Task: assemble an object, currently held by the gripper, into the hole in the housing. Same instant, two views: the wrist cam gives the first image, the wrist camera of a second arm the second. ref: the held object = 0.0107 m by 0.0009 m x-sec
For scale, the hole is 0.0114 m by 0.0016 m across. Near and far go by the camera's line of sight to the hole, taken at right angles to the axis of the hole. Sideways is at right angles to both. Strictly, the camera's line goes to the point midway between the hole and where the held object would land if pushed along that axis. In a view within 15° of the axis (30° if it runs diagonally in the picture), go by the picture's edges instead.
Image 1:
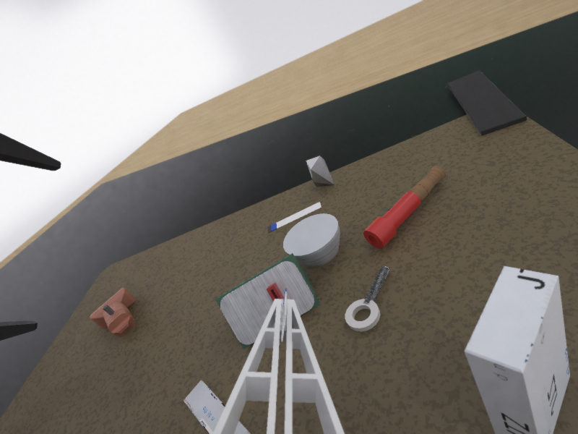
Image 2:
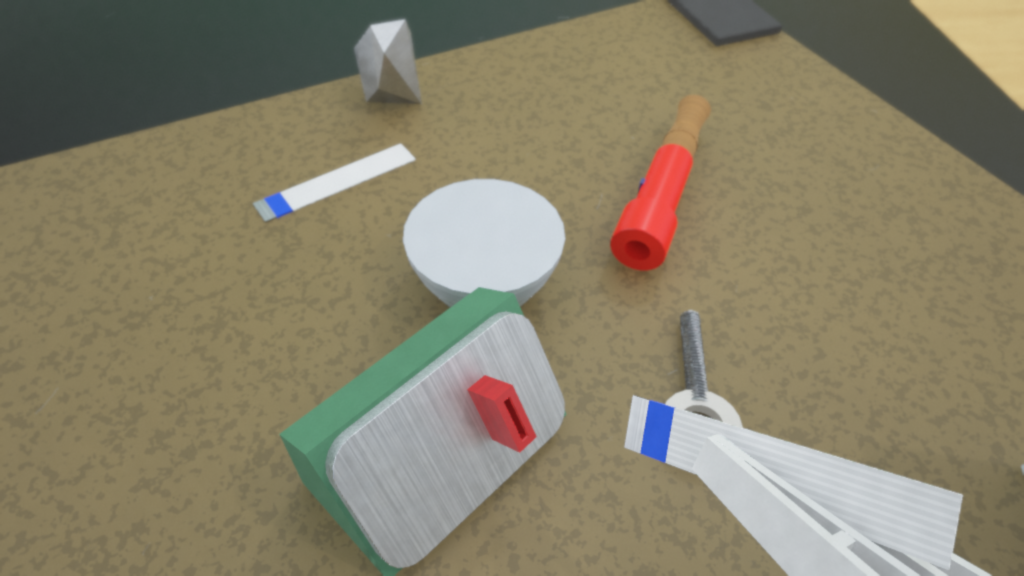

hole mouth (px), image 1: (276, 297)
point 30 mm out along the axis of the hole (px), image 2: (612, 459)
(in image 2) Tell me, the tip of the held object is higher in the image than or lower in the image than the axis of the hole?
higher
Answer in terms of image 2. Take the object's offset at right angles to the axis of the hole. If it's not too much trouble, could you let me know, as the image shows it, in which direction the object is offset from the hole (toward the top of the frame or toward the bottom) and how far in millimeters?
Toward the top of the frame, 8.2 mm
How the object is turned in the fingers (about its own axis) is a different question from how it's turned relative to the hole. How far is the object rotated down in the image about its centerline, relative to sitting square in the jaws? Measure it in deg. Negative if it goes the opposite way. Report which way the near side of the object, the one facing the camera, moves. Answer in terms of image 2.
-6
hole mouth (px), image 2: (516, 419)
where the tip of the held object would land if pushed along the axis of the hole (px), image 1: (287, 288)
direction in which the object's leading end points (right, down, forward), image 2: [-0.66, -0.12, 0.74]
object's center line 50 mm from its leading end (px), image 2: (893, 511)
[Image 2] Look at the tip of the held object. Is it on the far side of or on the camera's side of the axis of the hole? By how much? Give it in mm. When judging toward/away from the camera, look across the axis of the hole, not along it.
far side, 4.4 mm
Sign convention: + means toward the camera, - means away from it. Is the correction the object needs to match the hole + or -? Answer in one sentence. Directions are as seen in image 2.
The correction is +.
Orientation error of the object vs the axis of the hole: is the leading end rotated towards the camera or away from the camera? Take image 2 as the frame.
towards
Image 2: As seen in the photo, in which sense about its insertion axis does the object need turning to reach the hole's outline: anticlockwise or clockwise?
anticlockwise
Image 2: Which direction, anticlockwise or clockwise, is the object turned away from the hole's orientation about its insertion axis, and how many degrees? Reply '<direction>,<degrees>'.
clockwise,39
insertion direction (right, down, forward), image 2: [-0.61, -0.11, 0.78]
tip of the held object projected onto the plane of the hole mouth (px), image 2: (542, 390)
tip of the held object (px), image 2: (630, 421)
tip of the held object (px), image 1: (284, 297)
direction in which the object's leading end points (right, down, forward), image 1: [-0.01, 0.01, 1.00]
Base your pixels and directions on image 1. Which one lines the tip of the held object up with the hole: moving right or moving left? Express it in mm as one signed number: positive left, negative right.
7.3
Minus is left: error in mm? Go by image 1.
7.3 mm
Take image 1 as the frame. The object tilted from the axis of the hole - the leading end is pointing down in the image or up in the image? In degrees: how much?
up, 1°
